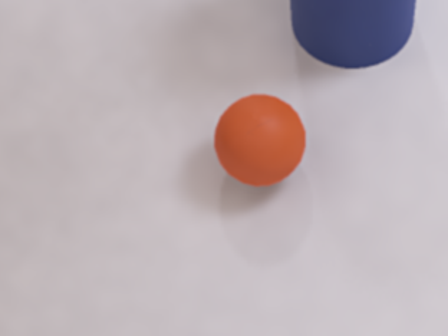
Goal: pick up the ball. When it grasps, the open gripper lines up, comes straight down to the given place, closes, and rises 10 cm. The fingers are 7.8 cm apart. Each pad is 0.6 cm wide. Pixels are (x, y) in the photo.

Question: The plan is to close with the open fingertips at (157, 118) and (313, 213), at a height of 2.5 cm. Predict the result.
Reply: A finger catches its edge, and pushes it aside.
